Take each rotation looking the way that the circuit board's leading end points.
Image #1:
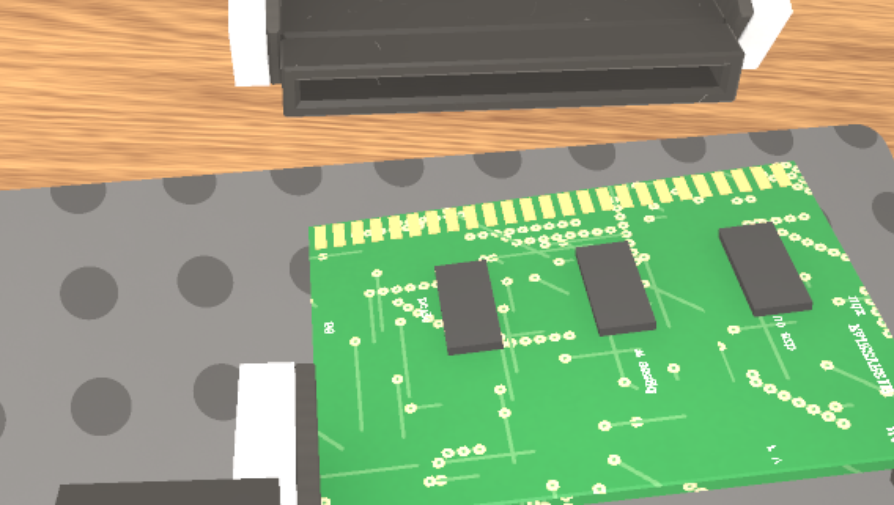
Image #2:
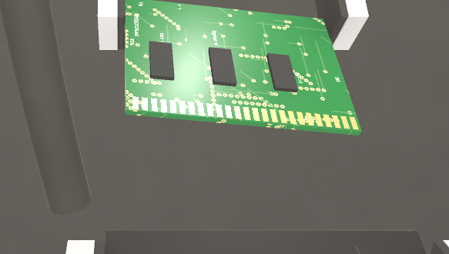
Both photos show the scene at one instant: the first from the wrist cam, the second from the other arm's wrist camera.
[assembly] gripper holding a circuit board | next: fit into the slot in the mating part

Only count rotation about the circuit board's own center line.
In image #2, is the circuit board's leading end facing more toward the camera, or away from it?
Toward
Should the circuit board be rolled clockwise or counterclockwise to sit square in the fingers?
Clockwise
